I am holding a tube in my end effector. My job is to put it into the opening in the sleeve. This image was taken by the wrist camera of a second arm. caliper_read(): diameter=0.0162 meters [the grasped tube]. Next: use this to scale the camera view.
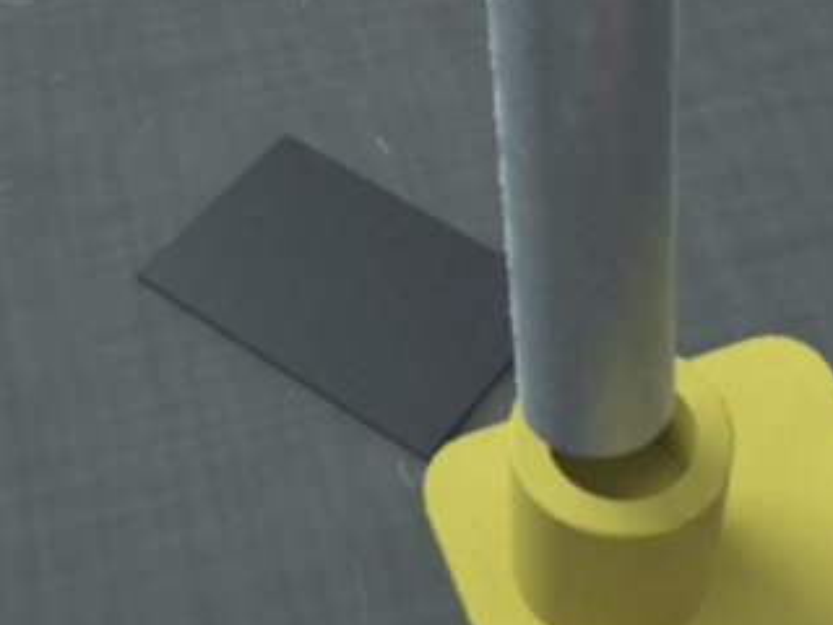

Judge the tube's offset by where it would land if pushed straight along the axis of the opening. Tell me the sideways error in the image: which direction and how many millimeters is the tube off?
Left, 3 mm

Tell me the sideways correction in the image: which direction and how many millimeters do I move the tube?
Right, 3 mm

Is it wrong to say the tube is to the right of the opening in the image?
Yes

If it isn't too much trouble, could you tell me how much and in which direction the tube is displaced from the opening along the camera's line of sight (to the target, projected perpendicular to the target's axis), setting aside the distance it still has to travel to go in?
2 mm toward the camera

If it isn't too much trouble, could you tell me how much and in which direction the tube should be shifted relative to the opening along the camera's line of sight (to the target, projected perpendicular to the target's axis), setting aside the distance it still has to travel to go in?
2 mm away from the camera

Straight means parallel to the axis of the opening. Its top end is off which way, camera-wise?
Away from the camera.

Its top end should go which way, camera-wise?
Toward the camera.

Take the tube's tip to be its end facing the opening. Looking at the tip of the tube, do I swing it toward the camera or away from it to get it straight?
Away

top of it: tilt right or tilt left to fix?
right
